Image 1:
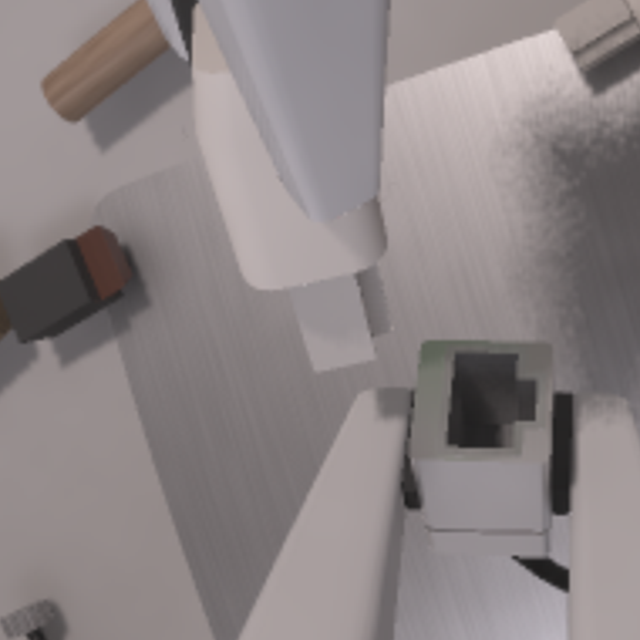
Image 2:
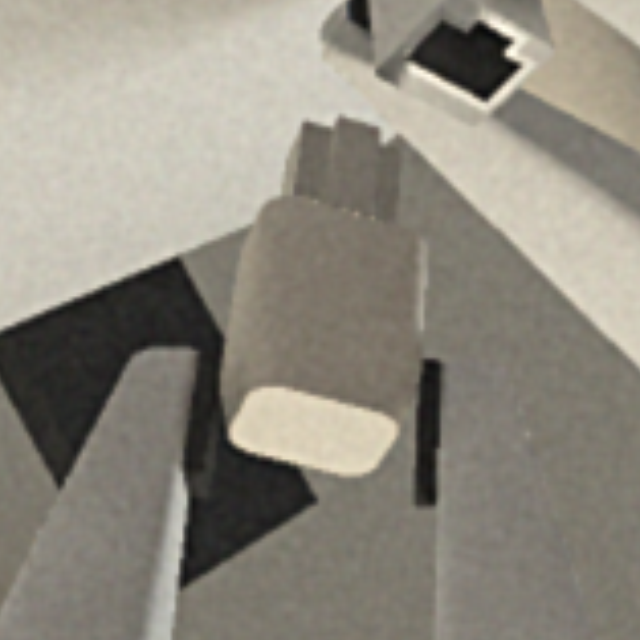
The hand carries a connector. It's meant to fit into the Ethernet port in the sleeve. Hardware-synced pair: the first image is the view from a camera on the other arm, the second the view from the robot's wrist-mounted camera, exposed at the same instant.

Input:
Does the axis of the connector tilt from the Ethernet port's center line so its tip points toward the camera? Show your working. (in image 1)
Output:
Tip at [339, 328]
10 mm back along its center line: [320, 260]
If it were straight, that would be at [324, 269]
The difference has a component of 9.5 px away from the camera
At about 7.53 px/mm, that's 9.5 / 7.53 = 1.3 mm
Its rear end leans asin(1.3 / 10) = 7° that way, so its tip points toward the camera
Answer: Yes
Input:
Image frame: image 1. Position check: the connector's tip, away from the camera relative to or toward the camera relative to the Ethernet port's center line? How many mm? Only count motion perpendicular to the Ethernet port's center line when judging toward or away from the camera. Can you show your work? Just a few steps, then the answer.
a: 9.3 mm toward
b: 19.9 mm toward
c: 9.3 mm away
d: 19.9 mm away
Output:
Image 1: tip at [339, 328], Ethernet port at [482, 399]
Image 2: tip at [343, 152], Ethernet port at [465, 62]
Let g be the gap along the axis, d the offset away from image 1's camera, and s the offset to the right in image 1
s ≈ -13.7 mm
In image 1 it looks 9.0 mm out along the axis: 0.54 g + 0.84 d + 0.09 s = 9.0
In image 2 it looks 7.8 mm out along the axis: 0.66 g - 0.4 d - 0.63 s = 7.8
Solving: g = 4.4 mm, d = 9.3 mm
Answer: c
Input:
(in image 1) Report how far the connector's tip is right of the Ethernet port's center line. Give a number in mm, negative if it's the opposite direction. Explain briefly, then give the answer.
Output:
Tip at [339, 328], Ethernet port at [482, 399]
Gap along the axis ≈ 4.3 mm
Pushed straight in, it lands at [345, 351]
Its miss has a component of 126.3 px left
Scale that way ≈ 9.25 px/mm
Offset = 126.3 / 9.25 = 13.7 mm
Answer: -13.7
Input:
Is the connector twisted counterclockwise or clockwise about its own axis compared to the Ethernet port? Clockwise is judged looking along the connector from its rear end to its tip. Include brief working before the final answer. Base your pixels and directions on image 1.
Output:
Across its tip, its midline runs from [299, 337] to [379, 319]
Matched to the Ethernet port, that would run from [300, 329] to [379, 327]
So it's rolled about 16° counterclockwise
Answer: Counterclockwise
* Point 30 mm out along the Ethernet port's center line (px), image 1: [464, 205]
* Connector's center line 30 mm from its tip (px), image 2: [320, 364]
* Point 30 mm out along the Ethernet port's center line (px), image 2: [499, 267]
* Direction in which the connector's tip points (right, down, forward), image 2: [0.04, -0.74, 0.67]
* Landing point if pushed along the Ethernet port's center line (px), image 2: [341, 126]
